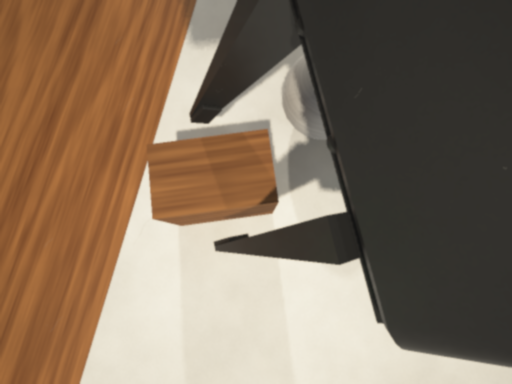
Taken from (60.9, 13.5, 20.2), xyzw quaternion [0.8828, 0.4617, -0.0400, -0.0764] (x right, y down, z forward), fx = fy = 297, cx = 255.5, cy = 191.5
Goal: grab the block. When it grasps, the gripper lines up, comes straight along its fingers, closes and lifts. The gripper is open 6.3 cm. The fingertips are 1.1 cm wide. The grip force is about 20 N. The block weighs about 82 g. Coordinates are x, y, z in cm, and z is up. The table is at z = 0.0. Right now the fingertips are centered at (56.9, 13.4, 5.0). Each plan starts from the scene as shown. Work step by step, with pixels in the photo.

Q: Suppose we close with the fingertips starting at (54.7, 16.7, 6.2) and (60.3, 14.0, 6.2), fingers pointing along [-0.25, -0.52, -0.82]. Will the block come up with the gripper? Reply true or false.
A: Open fingertips: (238, 102) and (257, 226)
Their height above the table: 6.2 cm
Way in: clear.
Between the pads: nothing. They close 0.1 cm short of it.
Answer: false

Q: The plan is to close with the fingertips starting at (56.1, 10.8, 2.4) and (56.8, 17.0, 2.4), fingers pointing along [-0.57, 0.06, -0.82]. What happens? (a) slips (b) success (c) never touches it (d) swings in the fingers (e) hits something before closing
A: Open fingertips: (173, 202) and (264, 154)
Their height above the table: 2.4 cm
Way in: a finger hits the block at (168, 218).
Answer: e

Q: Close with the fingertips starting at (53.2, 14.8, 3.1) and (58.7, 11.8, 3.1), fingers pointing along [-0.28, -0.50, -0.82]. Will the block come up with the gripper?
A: Open fingertips: (201, 124) and (208, 228)
Their height above the table: 3.1 cm
Way in: clear.
The fingers overlap it by 3.6 cm from their tips.
Width at the pads: 3.7 cm
Once gripped, the pads press on it head-on.
Weight: about 82 g
Center of mass: (218, 184)
The pads can hold that.
Answer: Yes

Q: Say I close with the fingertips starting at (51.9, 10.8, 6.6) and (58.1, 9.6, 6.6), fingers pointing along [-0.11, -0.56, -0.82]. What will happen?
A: Open fingertips: (104, 119) and (149, 239)
Their height above the table: 6.6 cm
Way in: clear.
Between the pads: nothing. They close 0.9 cm to the side of it.
Answer: The fingers miss it, and close on air.

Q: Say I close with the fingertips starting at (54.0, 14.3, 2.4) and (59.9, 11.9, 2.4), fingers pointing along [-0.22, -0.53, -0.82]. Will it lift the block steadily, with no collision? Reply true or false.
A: Open fingertips: (203, 144) and (223, 244)
Their height above the table: 2.4 cm
Way in: clear.
The fingers overlap it by 4.5 cm from their tips.
Width at the pads: 3.9 cm
Once gripped, the pads press on it head-on.
Weight: about 82 g
Center of mass: (218, 184)
The pads can hold that.
Answer: true
